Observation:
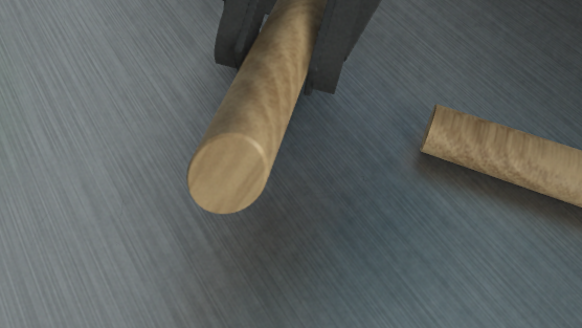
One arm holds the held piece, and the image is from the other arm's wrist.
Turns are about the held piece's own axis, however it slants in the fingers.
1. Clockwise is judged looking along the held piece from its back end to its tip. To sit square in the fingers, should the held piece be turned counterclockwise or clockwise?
Clockwise
